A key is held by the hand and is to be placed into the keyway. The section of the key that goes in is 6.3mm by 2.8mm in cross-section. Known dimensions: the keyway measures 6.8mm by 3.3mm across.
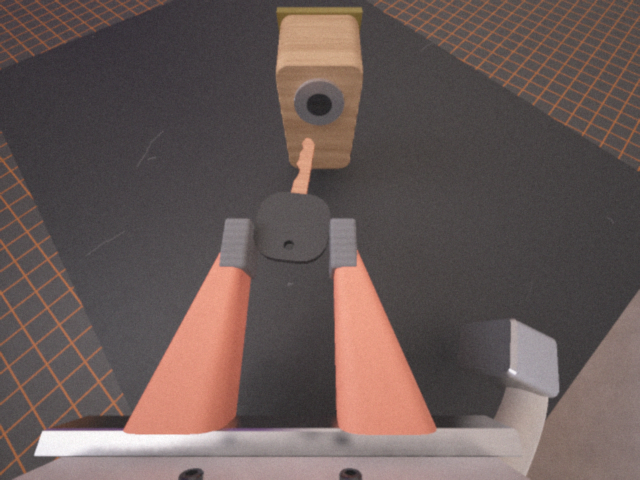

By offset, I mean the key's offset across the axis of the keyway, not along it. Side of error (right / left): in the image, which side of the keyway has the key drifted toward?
Left

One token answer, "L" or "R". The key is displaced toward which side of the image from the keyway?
L

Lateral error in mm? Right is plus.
-5 mm

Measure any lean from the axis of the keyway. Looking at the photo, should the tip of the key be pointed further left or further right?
It should be pointed further left.

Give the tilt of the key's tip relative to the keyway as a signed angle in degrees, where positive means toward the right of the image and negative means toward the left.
+7°

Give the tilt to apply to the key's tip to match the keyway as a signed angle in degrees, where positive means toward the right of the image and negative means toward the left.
-7°
